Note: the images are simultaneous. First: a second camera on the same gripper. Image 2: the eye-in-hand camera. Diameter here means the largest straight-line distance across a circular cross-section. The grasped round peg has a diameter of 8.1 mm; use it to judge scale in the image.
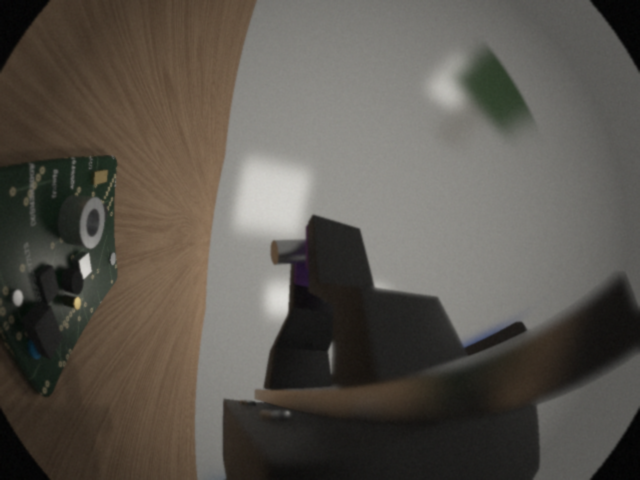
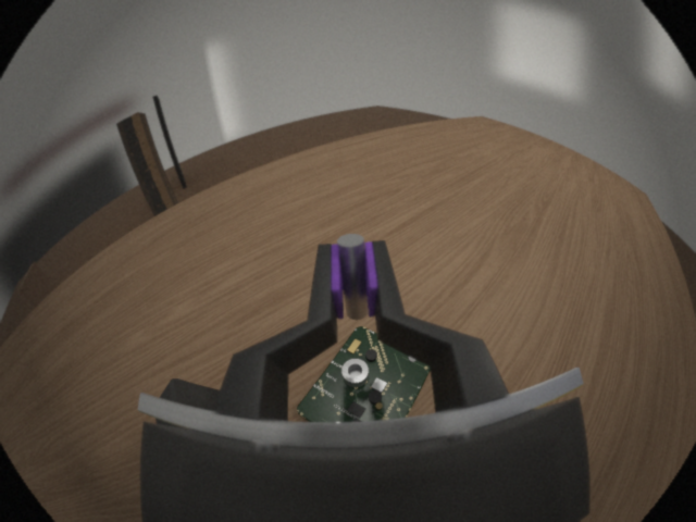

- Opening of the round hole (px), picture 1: (93, 222)
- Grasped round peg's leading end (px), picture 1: (274, 252)
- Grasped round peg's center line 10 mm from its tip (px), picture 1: (302, 251)
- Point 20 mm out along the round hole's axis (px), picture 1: (146, 230)
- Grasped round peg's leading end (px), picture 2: (357, 312)
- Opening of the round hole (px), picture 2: (355, 370)
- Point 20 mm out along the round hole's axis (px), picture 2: (353, 356)
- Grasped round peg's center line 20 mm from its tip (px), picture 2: (353, 269)
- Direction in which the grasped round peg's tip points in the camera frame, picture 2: [0.09, 0.83, 0.55]
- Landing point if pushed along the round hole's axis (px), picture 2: (361, 369)
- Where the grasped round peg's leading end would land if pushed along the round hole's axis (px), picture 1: (96, 229)
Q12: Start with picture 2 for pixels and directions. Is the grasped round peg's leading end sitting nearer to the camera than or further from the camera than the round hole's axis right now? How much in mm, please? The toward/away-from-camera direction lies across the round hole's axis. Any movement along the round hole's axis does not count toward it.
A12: Further, 0.1 mm
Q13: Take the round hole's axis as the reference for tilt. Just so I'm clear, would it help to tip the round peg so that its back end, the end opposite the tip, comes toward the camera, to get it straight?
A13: Yes
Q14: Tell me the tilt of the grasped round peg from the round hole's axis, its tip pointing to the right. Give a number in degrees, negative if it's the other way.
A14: 0
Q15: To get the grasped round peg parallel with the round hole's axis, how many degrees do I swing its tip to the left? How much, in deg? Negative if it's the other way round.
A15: 0
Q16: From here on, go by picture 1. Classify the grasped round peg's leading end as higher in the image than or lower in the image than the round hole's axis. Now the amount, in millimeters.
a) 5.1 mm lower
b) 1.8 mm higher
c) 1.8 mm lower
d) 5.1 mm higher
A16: c
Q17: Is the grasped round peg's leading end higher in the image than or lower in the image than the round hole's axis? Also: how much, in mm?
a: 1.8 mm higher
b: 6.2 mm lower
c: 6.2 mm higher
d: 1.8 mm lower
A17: d
